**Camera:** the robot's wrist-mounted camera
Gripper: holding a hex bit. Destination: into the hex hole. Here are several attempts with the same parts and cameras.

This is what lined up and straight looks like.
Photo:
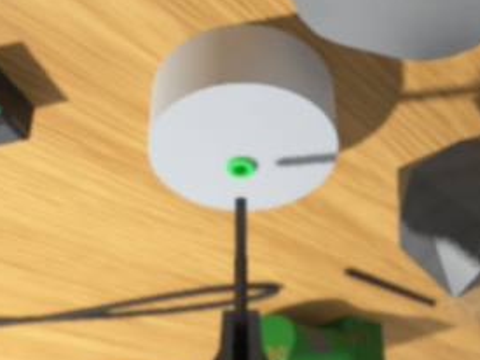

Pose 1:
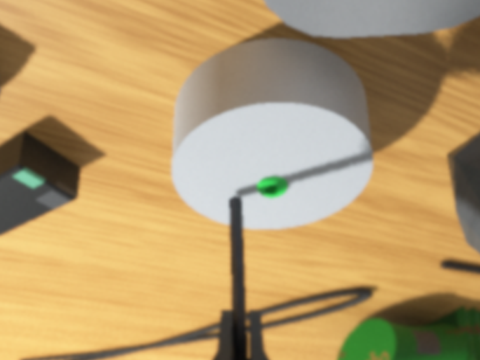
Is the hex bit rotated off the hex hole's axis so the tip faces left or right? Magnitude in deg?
1.1° left

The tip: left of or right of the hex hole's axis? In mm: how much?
8 mm left

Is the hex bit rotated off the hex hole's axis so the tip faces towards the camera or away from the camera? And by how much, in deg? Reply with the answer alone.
0.4° towards

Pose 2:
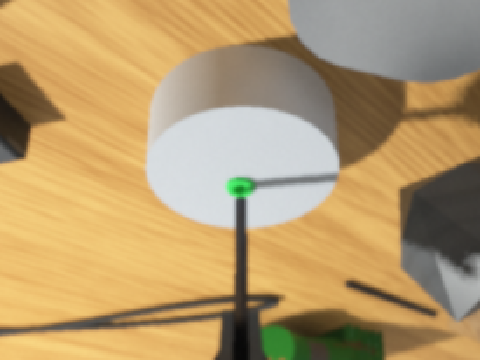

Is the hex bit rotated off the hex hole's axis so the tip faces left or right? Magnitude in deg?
0.1° right

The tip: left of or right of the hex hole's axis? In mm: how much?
0 mm

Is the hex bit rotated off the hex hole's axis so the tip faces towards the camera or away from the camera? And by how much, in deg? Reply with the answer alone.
0.0°

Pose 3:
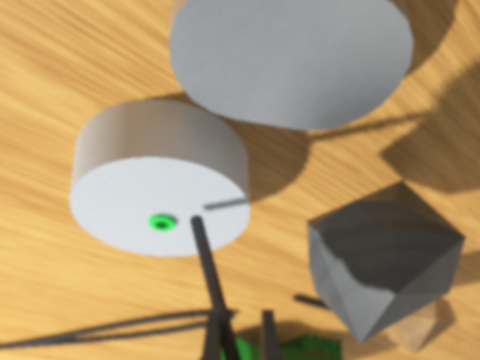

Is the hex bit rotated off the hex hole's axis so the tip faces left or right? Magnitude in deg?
10.7° left

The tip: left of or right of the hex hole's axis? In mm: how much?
8 mm right

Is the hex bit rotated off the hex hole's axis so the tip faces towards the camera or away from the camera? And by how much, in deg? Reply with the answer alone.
12.6° away

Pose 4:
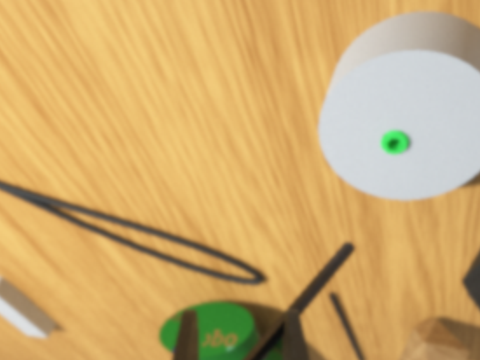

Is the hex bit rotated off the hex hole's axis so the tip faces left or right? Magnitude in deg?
17.8° right

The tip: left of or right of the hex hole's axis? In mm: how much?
5 mm left

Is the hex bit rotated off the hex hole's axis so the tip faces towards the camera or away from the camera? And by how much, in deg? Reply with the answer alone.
11.9° away

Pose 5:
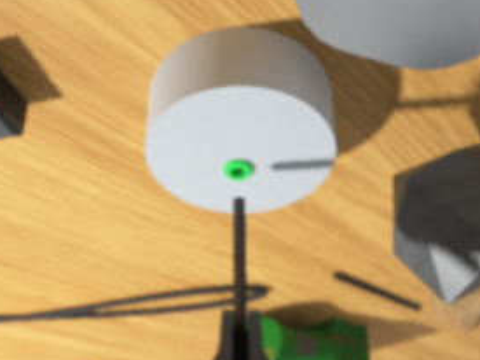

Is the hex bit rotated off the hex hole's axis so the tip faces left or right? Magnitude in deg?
0.6° left

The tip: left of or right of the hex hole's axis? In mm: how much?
0 mm

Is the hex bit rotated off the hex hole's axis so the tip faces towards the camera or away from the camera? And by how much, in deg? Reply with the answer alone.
0.0°

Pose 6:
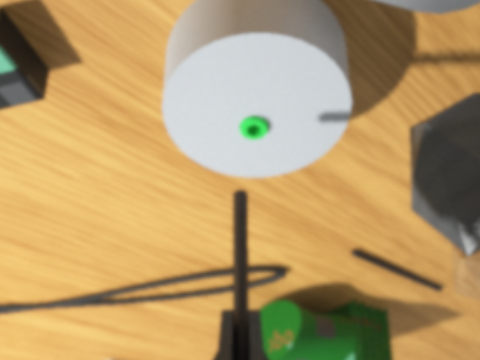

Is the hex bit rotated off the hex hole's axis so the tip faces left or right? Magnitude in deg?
0.0°

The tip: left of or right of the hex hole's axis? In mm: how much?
3 mm left

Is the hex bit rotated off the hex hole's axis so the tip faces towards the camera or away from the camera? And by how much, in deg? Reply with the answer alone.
7.0° towards

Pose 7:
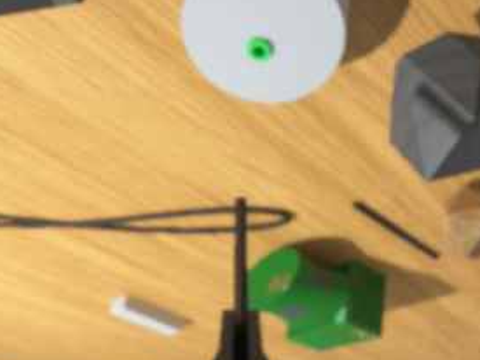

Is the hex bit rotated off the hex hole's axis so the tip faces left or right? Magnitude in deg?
9.0° left

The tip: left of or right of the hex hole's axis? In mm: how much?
2 mm right

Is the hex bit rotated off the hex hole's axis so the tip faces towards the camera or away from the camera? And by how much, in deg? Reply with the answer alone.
1.7° away
